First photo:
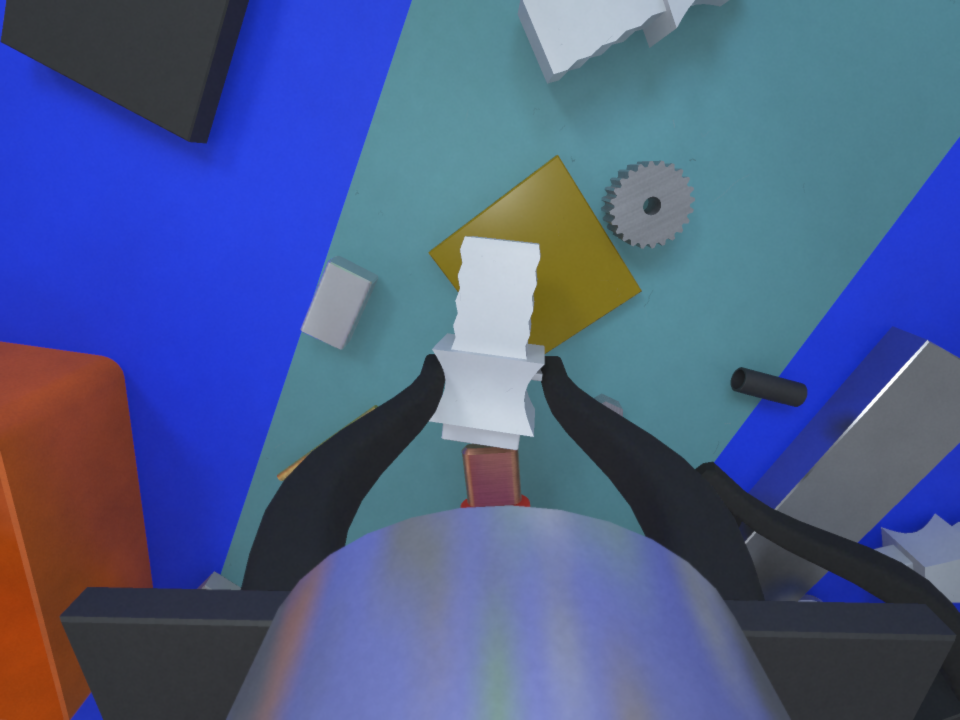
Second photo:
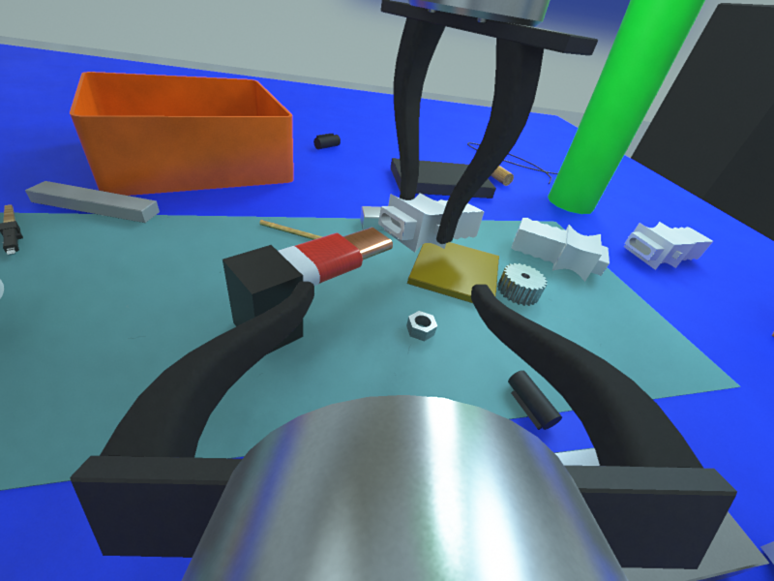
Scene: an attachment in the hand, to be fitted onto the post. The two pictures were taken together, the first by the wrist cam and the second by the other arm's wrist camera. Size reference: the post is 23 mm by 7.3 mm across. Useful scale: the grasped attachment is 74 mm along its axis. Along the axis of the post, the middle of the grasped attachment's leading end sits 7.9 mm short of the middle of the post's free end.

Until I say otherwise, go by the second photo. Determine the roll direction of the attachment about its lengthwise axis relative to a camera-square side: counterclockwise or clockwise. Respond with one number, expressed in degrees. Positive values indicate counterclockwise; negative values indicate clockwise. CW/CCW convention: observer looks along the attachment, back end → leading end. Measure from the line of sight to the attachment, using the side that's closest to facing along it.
24
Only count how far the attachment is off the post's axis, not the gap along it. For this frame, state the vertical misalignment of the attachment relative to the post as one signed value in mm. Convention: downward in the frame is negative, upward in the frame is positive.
+7.2 mm
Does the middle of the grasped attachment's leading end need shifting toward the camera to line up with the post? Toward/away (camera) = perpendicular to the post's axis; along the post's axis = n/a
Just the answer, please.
No
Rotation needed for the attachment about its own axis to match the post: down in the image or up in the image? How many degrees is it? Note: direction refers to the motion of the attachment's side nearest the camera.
Down, 6 degrees
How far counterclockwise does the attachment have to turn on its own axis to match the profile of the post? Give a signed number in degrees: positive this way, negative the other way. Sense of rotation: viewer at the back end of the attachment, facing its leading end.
6
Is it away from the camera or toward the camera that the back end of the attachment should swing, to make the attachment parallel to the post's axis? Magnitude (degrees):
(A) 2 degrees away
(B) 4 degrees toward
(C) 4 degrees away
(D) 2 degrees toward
C
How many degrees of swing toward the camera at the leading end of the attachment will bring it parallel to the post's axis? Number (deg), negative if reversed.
4
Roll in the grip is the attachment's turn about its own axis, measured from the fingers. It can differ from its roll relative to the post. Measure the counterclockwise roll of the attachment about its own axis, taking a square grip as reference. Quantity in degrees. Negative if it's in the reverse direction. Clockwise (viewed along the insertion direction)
-6
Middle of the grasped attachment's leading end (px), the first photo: (481, 437)
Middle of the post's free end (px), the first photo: (489, 444)
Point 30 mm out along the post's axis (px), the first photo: (483, 376)
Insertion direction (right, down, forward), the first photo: [0.09, 0.93, 0.37]
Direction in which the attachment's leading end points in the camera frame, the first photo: [-0.10, 0.96, 0.26]
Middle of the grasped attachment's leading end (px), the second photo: (390, 223)
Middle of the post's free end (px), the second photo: (382, 237)
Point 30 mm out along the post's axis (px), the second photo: (414, 226)
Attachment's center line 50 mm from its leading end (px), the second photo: (446, 219)
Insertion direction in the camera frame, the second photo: [-0.74, 0.34, -0.58]
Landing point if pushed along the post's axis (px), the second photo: (381, 225)
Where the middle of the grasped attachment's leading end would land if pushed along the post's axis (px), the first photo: (483, 455)
